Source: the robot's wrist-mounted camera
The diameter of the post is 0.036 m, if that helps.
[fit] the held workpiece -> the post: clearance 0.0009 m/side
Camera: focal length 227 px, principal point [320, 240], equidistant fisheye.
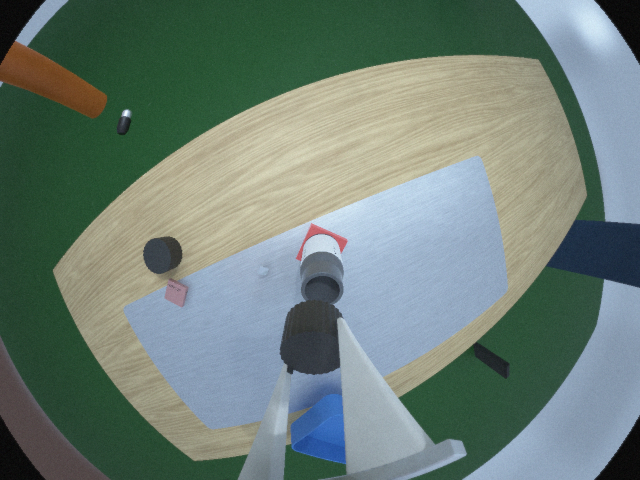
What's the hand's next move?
Move the held workpiece 5.9 mm right and 6.4 mm to the near side. Then guide it straight on.
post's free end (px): [322, 291]
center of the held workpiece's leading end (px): [314, 323]
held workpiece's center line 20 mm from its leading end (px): [314, 342]
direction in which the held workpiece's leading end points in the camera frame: [0.00, -0.34, 0.94]
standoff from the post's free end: 33.2 mm
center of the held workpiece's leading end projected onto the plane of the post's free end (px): [315, 297]
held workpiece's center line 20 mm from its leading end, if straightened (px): [314, 342]
